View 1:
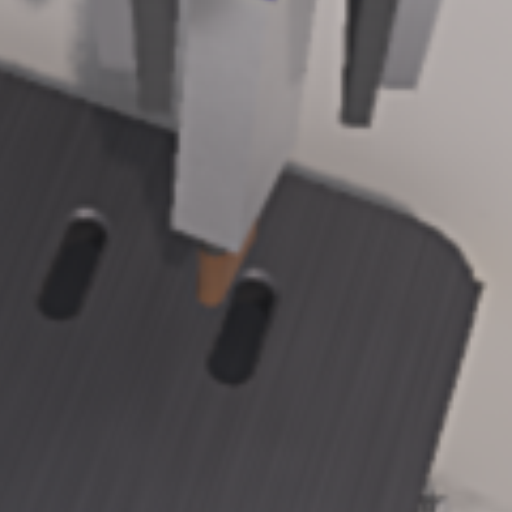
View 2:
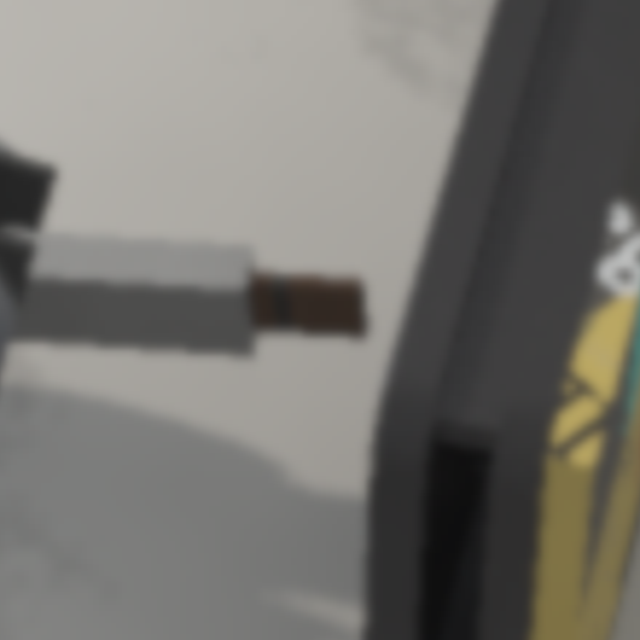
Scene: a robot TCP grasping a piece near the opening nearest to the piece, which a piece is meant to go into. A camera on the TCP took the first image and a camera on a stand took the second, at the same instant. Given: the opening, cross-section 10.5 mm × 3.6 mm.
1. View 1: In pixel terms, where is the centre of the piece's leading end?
(225, 263)
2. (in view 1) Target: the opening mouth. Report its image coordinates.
(242, 326)
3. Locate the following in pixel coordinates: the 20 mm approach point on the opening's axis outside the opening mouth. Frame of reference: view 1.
(276, 218)
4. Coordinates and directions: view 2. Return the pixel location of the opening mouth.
(464, 305)
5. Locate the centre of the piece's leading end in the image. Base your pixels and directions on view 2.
(365, 308)
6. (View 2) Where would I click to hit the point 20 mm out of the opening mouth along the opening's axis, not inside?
(275, 269)
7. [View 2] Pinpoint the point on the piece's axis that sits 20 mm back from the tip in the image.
(173, 296)
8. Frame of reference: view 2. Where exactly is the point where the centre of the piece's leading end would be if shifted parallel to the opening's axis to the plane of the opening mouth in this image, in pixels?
(458, 326)
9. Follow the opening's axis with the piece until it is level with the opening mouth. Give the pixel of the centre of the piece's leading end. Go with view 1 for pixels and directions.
(211, 315)
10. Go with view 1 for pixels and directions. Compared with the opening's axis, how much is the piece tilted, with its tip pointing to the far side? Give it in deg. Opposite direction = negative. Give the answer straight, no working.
-5
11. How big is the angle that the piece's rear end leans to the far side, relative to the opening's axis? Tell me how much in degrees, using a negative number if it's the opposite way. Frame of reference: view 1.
5
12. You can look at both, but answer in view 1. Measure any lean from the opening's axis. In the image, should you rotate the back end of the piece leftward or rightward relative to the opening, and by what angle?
Rightward, 5°
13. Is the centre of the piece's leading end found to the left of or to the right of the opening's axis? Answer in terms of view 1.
Left
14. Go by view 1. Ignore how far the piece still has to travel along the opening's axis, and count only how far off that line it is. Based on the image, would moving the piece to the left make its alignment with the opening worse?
Yes
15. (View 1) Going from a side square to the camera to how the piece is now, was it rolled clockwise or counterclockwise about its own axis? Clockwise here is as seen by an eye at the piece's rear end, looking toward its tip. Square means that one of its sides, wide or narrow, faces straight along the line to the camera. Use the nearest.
Clockwise
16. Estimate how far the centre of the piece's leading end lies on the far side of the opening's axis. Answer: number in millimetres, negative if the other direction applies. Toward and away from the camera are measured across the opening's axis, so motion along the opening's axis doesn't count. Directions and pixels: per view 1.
0.2
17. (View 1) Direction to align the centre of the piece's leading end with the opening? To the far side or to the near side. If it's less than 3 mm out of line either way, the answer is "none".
none
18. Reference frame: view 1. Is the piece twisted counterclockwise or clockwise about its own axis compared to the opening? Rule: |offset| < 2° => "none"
Clockwise
